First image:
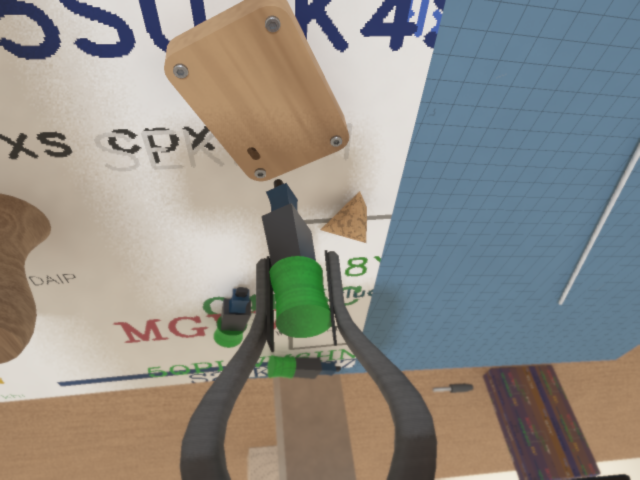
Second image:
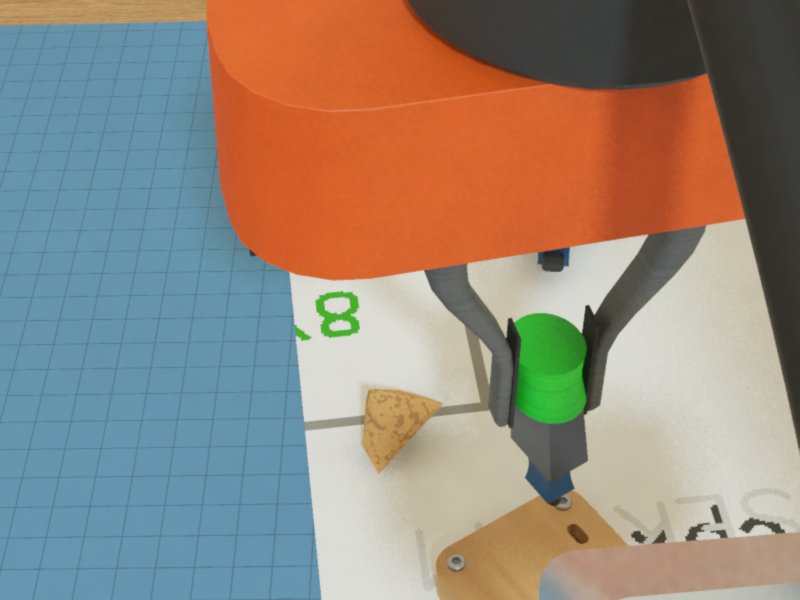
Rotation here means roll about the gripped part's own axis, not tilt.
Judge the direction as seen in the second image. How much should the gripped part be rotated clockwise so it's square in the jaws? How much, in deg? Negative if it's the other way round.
18
